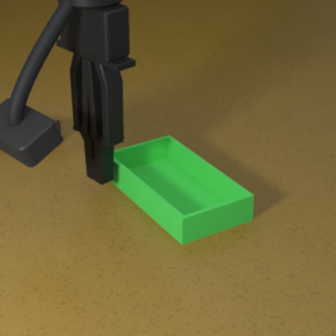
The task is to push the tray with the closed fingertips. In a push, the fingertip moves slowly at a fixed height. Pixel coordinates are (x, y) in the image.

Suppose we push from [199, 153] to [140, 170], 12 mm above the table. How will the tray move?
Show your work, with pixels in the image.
In the image, it goes mostly left.
The center of mass is at [175, 189].
The push's line passes above the center of mass.
Pushing left, above the center of mass, turns it counterclockwise.
Answer: It slides, and turns counterclockwise by about 35° (seen from above).
